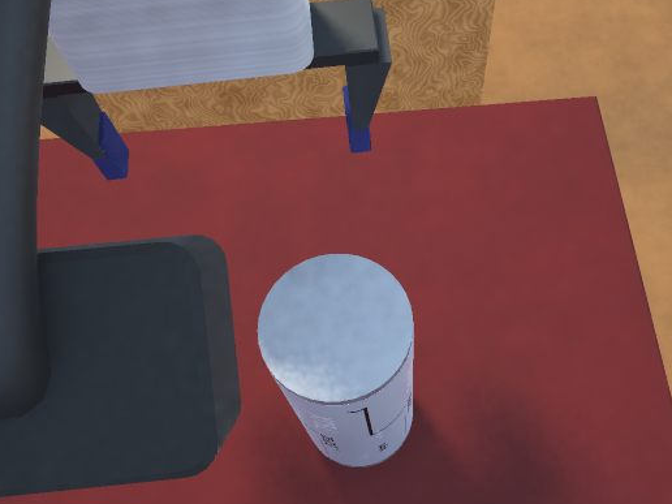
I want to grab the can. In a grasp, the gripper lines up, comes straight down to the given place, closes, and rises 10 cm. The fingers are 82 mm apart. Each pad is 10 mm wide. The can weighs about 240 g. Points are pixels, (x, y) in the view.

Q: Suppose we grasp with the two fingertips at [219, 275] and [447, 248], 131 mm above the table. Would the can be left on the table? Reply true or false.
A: true
